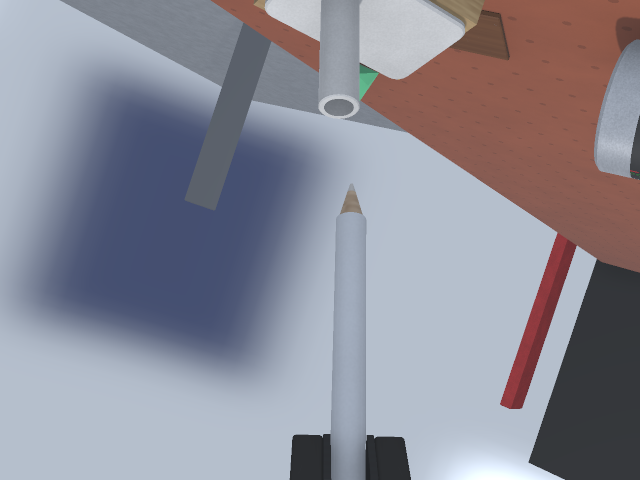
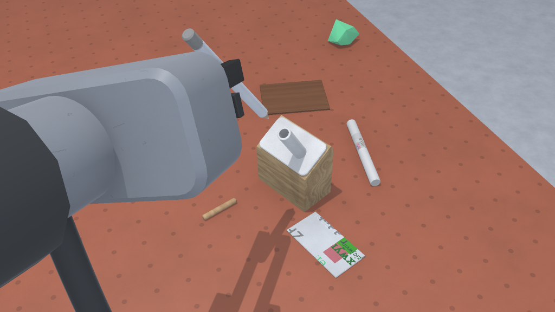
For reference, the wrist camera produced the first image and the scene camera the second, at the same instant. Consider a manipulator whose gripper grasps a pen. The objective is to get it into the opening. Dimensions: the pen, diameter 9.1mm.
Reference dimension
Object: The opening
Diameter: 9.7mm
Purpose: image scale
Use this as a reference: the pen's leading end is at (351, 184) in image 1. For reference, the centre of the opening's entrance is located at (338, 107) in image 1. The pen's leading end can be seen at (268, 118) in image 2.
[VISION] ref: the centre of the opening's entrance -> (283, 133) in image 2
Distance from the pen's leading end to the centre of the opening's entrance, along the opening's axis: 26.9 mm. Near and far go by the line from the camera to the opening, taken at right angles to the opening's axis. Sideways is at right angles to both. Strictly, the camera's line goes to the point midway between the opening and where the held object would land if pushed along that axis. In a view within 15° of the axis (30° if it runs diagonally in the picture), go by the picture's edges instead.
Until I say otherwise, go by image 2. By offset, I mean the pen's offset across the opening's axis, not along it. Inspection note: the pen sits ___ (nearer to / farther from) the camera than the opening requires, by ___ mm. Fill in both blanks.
Farther from, 4.4 mm
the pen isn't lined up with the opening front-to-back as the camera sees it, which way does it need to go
forward, toward the camera
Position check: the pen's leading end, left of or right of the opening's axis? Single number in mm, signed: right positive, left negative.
-1.9
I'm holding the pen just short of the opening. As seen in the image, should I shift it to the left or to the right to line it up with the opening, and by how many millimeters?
To the right, 1.9 mm
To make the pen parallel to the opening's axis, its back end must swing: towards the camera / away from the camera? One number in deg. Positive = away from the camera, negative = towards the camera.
3
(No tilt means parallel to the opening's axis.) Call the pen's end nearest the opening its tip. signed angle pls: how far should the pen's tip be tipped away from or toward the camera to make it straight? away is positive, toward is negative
-3°
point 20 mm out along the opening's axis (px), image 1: (338, 161)
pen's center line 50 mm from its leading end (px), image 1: (349, 336)
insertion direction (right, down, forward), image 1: [0.02, -0.91, 0.42]
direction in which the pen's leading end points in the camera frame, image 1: [0.03, -0.88, 0.47]
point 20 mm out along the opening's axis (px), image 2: (275, 123)
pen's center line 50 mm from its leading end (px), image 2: (244, 93)
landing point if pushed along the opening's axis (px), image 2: (279, 131)
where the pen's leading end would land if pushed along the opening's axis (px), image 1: (351, 111)
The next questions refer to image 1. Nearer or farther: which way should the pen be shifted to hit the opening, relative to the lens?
Nearer
